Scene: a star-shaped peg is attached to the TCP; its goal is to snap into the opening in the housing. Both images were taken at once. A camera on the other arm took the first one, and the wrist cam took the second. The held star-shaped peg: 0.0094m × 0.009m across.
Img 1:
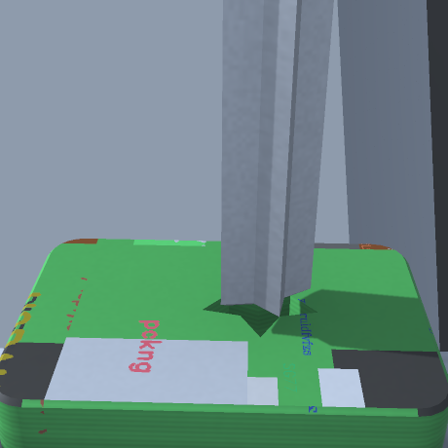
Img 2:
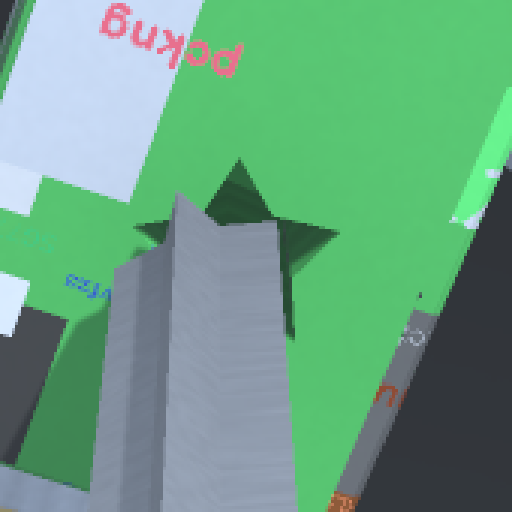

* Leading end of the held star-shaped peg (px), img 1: [261, 291]
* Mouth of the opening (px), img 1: [259, 300]
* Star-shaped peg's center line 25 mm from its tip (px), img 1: [270, 45]
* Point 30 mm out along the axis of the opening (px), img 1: [269, 8]
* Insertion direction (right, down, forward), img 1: [-0.01, 0.88, 0.48]
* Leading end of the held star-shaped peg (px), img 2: [204, 266]
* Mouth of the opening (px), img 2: [235, 260]
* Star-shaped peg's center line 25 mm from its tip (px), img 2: [201, 473]
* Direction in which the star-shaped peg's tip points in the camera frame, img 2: [0.01, -0.37, 0.93]
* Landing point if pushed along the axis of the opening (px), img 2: [203, 250]
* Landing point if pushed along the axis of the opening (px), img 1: [260, 310]
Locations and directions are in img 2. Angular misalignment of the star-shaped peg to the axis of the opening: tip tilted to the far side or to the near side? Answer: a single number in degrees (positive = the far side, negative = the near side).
0.0
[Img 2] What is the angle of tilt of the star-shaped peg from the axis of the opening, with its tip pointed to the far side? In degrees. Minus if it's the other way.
0.0
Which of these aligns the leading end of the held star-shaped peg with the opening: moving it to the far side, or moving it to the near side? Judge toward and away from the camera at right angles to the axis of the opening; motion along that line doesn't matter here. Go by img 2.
Far side
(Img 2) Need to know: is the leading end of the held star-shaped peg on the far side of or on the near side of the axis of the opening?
Near side
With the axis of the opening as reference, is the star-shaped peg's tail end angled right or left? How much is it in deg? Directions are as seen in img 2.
Left, 0.6°
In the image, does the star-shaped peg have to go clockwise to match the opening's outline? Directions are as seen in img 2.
Yes.
